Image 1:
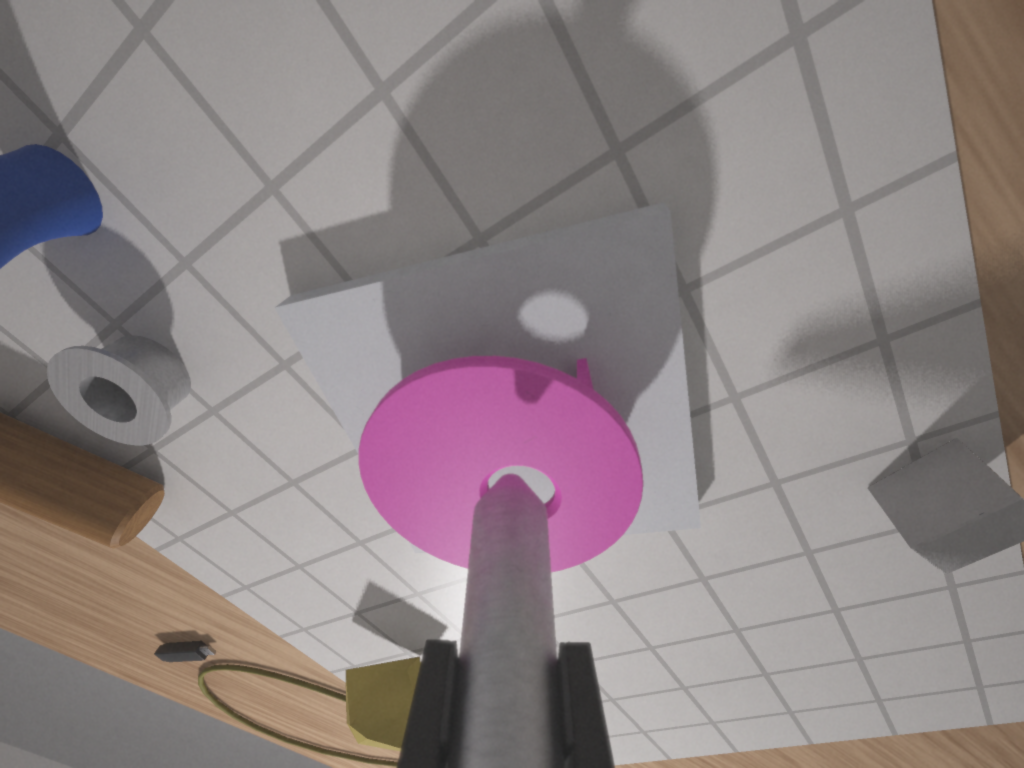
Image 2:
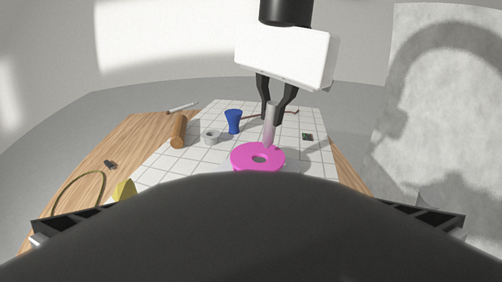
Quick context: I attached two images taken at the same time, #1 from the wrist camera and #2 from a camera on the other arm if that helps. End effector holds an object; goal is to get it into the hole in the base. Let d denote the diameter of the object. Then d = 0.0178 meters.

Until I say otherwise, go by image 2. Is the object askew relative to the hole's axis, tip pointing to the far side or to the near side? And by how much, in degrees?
3.9° to the far side
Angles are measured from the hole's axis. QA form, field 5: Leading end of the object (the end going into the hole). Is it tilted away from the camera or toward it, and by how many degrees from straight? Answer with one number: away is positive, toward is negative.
3.9°
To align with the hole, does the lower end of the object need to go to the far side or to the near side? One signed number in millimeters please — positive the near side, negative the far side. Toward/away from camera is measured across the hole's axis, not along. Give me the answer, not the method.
13.6
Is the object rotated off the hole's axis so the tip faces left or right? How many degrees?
4.4° left
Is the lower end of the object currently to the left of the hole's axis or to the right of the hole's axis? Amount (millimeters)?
9.5 mm right
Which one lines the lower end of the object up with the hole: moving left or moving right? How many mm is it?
9.5 mm left
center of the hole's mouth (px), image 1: [520, 496]
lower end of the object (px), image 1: [510, 482]
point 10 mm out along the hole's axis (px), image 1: [516, 522]
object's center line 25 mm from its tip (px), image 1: [509, 566]
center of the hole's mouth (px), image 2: [259, 158]
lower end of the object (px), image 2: [266, 147]
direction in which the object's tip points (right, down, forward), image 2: [-0.08, 0.82, 0.56]
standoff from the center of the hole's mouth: 11.2 mm
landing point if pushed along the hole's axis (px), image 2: [266, 153]
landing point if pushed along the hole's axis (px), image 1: [515, 454]
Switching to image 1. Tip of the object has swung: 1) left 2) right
1
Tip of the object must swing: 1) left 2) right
2
